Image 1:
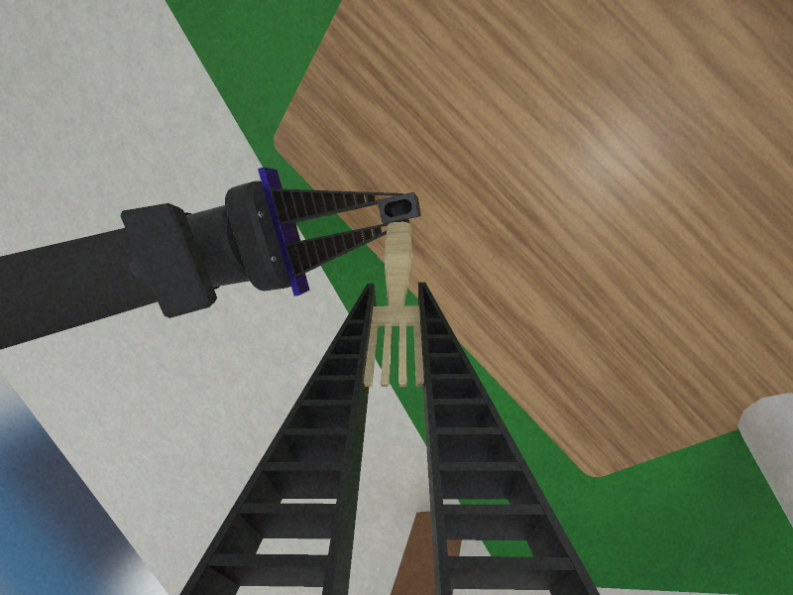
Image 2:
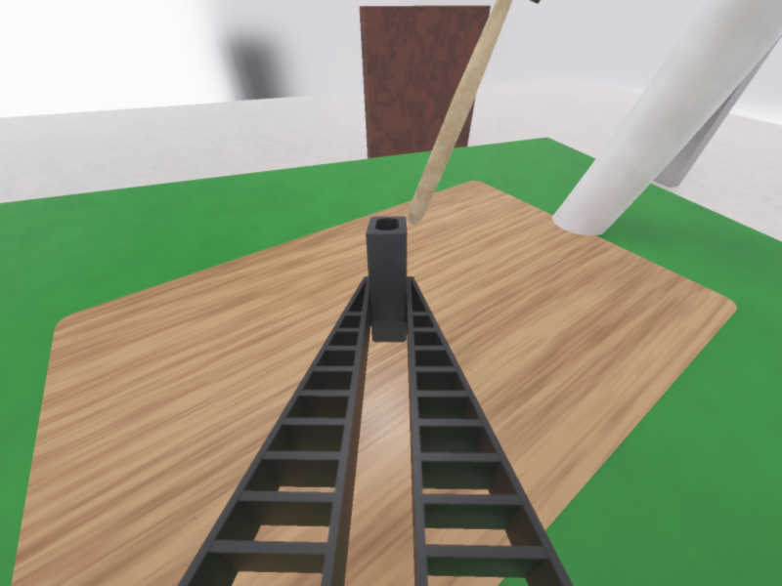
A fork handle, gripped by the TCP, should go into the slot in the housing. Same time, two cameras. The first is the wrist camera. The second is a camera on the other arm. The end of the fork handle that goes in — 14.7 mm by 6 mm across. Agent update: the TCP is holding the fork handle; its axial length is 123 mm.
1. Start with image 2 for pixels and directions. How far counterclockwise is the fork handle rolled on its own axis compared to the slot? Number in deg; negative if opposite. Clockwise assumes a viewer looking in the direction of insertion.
-10
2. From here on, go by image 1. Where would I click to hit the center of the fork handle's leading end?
(399, 224)
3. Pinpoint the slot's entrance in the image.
(397, 208)
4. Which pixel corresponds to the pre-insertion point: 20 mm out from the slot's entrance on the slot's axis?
(394, 207)
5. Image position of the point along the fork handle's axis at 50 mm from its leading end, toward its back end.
(397, 264)
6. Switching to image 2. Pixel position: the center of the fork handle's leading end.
(413, 221)
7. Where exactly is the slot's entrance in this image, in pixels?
(387, 223)
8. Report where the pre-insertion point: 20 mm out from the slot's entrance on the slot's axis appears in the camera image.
(386, 168)
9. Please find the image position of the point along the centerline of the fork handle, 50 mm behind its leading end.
(475, 72)
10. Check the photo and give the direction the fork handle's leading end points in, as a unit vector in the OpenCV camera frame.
[-0.35, 0.82, 0.44]
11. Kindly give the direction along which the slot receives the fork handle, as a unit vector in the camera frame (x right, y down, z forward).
[0.02, 0.88, 0.48]
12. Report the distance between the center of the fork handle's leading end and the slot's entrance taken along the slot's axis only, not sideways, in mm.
1.0 mm
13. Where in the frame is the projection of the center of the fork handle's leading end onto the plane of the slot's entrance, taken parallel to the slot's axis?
(413, 224)
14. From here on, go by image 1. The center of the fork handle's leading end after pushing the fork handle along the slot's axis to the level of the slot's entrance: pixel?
(399, 224)
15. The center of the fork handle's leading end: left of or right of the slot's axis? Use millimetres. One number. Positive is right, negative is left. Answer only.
0.9
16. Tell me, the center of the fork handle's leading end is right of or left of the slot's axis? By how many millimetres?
right, 0.9 mm
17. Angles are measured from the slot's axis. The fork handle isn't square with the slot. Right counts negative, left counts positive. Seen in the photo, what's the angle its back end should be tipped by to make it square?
5°
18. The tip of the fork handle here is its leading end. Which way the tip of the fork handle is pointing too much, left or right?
It points too much to the left.
